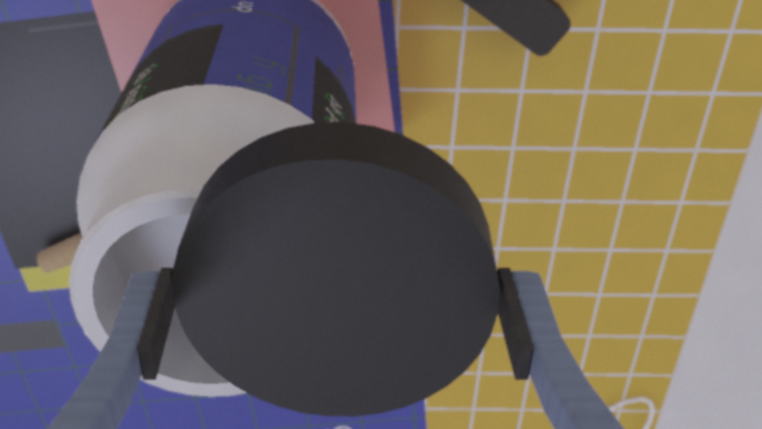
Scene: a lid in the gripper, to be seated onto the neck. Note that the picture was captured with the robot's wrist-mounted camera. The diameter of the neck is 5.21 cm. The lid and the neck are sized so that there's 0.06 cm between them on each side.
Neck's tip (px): (201, 305)
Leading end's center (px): (338, 258)
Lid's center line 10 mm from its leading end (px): (335, 291)
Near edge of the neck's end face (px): (208, 198)
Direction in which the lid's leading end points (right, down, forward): [0.05, -0.57, 0.82]
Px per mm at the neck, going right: 5.1
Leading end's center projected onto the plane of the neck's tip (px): (338, 247)
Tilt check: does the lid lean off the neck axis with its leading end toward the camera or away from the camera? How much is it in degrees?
Toward, 1°
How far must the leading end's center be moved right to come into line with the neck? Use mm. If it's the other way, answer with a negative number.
-24.8
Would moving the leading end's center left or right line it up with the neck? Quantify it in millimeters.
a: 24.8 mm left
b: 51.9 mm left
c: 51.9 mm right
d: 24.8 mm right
a
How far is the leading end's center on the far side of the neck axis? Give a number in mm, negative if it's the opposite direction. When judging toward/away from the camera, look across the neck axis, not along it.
-17.8
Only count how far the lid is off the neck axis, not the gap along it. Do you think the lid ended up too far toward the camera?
Yes
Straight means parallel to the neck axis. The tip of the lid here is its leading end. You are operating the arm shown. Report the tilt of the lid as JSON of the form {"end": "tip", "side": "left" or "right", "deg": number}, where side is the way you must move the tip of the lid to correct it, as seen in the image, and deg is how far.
{"end": "tip", "side": "left", "deg": 3}
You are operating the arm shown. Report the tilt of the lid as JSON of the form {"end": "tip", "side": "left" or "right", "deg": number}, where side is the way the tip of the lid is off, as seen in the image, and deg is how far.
{"end": "tip", "side": "right", "deg": 3}
